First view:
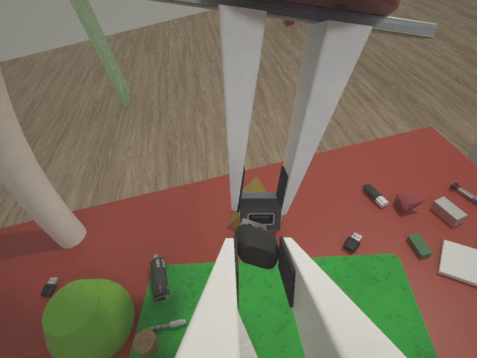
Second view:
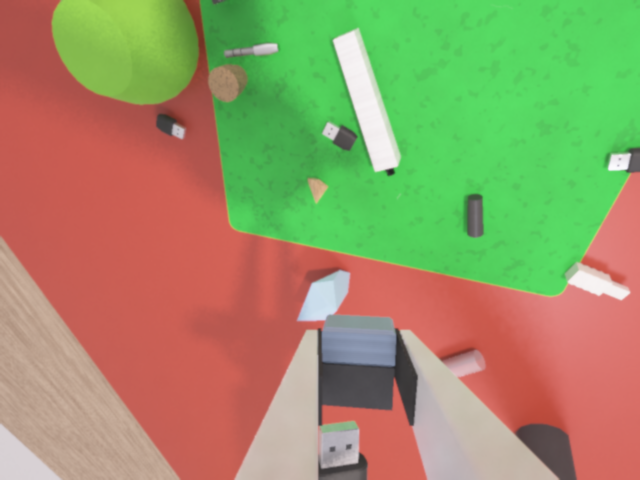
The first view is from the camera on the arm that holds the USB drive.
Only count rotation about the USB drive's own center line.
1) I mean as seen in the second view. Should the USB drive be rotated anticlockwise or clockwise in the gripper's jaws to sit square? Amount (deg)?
clockwise, 20 degrees

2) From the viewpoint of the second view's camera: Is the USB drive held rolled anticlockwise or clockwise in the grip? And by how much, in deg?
anticlockwise, 20 degrees

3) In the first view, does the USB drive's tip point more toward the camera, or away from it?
away

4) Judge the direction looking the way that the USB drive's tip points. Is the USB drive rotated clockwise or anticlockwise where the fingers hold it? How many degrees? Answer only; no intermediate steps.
clockwise, 20 degrees
